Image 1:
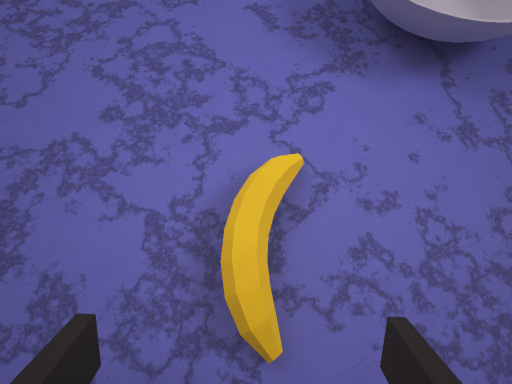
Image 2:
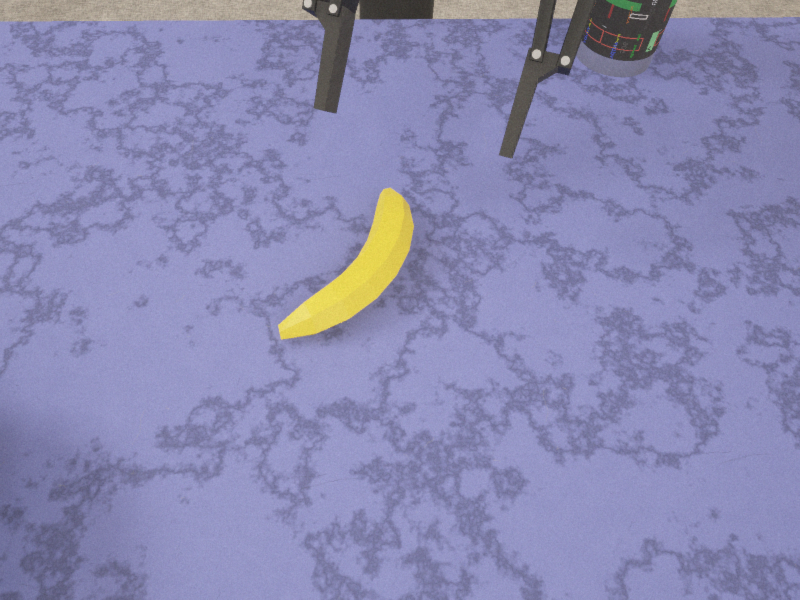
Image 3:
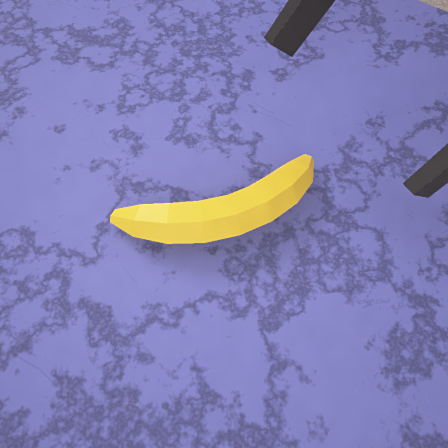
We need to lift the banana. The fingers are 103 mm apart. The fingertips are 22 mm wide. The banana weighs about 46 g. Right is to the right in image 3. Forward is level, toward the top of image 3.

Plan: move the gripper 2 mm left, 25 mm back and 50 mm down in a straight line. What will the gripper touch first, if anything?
Nothing
